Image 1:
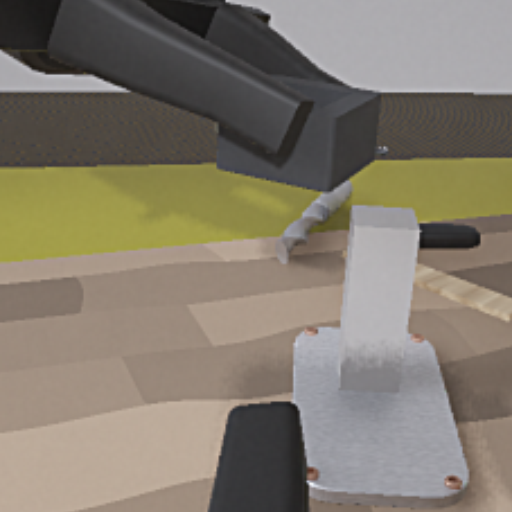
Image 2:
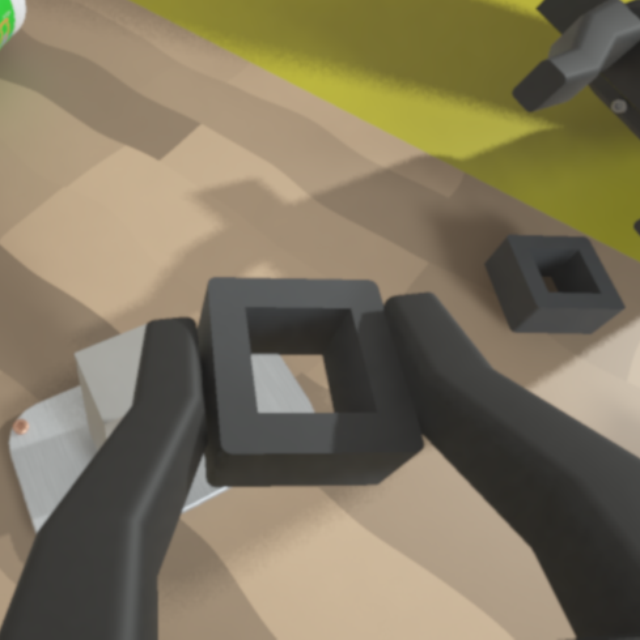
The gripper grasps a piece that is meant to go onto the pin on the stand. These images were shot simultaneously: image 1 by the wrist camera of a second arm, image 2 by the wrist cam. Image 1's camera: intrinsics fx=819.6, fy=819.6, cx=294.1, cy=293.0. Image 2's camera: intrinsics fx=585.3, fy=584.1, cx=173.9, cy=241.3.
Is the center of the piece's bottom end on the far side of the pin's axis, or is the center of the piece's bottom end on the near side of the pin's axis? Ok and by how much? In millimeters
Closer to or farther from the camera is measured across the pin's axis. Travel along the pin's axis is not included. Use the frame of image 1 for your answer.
Near side, 23 mm
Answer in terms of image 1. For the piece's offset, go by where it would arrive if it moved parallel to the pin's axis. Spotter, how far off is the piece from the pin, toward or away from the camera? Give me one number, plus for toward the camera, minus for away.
+23 mm
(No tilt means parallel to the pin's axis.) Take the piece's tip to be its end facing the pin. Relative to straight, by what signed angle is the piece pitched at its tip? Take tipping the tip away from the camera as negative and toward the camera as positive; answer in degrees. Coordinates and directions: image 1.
-2°
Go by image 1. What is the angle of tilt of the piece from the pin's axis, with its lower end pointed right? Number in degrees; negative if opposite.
0
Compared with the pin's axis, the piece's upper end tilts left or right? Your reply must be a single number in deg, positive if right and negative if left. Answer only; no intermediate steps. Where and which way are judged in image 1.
0
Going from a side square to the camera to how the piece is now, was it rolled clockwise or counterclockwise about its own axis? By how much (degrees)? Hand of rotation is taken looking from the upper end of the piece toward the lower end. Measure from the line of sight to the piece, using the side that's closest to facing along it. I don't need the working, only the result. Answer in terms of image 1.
Clockwise, 24°
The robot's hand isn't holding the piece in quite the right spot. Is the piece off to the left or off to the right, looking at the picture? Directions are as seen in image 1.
It's off to the left.
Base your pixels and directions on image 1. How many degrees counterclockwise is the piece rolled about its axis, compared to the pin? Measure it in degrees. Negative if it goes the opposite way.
-24
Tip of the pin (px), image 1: (384, 217)
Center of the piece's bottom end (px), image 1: (298, 164)
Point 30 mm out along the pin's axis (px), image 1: (396, 116)
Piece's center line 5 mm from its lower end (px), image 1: (299, 146)
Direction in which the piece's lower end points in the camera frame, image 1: [-0.06, 0.89, 0.45]
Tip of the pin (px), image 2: (126, 371)
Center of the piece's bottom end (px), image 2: (282, 400)
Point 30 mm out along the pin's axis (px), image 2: (124, 305)
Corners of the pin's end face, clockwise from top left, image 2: (74, 353), (146, 323), (181, 389), (104, 424)
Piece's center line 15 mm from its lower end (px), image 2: (302, 366)
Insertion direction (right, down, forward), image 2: [-0.05, 0.60, 0.80]
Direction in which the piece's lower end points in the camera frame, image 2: [-0.08, 0.61, 0.79]
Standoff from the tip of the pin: 20 mm
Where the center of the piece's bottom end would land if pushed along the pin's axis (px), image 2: (264, 435)
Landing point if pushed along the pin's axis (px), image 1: (293, 236)
